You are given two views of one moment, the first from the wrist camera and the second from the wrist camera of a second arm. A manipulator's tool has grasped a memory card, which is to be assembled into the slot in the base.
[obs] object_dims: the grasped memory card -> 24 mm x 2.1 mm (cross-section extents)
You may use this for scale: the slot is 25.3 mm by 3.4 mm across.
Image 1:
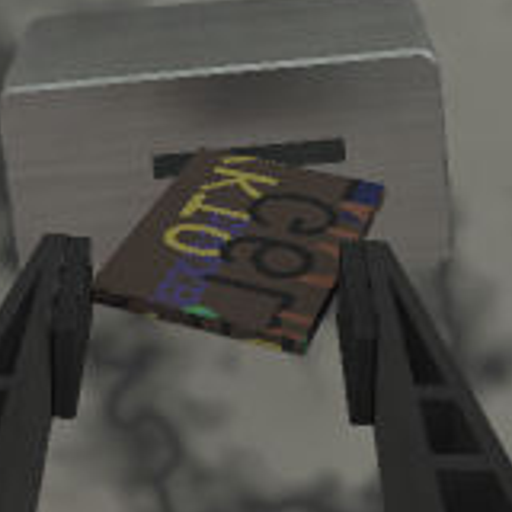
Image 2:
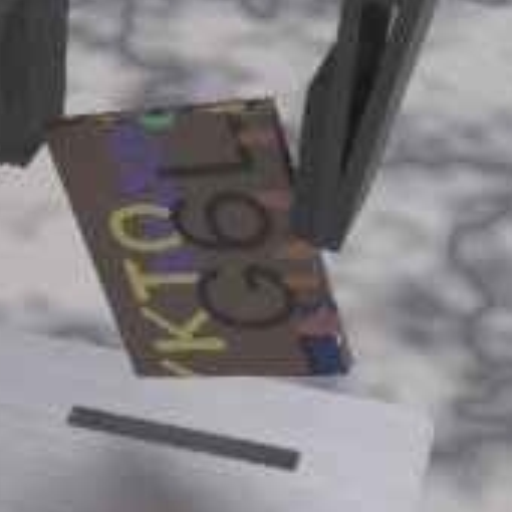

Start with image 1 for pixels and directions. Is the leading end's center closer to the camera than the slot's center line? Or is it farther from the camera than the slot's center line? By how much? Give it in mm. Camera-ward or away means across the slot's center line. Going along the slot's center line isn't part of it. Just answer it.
2 mm closer

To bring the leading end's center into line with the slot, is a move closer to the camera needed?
no

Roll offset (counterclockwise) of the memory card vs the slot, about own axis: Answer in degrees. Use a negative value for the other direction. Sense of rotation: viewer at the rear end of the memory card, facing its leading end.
-7

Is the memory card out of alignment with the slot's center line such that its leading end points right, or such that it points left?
right

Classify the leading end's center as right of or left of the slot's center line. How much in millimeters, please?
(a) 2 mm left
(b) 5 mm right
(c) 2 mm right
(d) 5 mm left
b

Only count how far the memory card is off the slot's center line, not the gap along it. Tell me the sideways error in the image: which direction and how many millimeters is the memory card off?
Right, 5 mm
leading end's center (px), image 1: (291, 172)
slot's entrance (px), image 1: (248, 158)
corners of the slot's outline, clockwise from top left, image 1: (151, 155), (344, 137), (346, 161), (153, 179)
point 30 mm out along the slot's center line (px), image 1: (252, 285)
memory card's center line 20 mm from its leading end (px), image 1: (233, 258)
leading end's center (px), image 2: (243, 371)
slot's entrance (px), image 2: (182, 437)
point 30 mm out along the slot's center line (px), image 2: (204, 210)
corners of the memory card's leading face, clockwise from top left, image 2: (144, 367), (354, 363), (348, 376), (137, 379)
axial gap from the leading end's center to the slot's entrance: 9 mm
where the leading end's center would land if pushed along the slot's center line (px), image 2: (235, 435)
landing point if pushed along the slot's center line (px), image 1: (288, 139)
